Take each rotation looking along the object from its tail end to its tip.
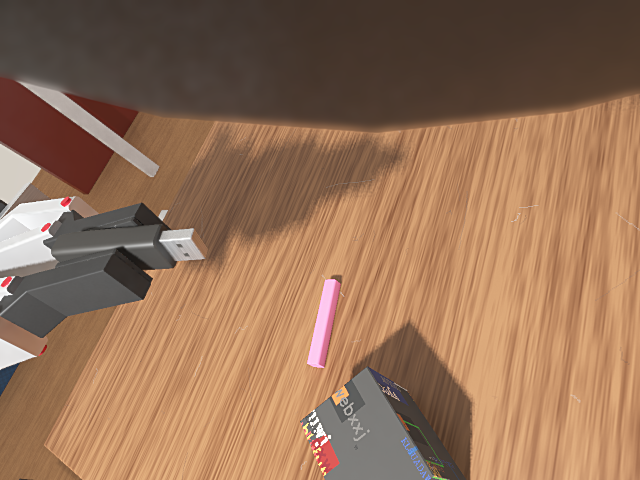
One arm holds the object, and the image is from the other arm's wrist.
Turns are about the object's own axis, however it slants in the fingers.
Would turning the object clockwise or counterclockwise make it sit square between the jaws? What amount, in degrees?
Counterclockwise, 2°
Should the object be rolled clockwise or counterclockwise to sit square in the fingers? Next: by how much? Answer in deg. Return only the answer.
Counterclockwise, 2°
